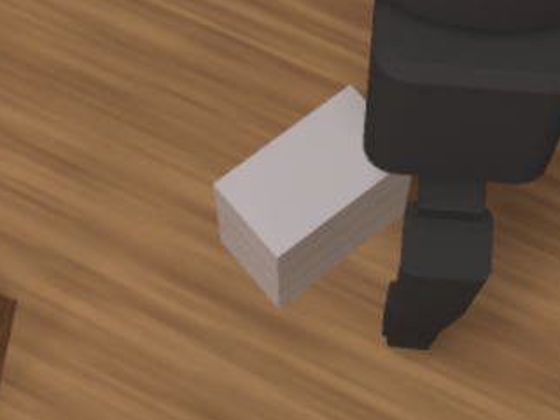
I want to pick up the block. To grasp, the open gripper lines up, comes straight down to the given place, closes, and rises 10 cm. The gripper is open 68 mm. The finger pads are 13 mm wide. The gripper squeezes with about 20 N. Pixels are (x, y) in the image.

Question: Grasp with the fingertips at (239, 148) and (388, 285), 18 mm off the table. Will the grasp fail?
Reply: No
